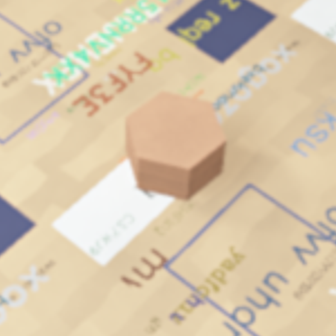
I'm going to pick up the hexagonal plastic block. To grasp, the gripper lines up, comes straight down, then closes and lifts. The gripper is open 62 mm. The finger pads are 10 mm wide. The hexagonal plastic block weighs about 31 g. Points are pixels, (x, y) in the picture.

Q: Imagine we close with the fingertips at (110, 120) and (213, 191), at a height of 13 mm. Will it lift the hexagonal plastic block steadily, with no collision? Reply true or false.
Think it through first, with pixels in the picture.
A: Way in: clear.
The fingers overlap it by 11 mm from their tips.
Width at the pads: 41 mm
Once gripped, the pads press on it head-on.
Weight: about 31 g
Center of mass: (174, 145), 10 mm horizontally from the middle of where it's gripped
The pads can hold that.
Answer: true
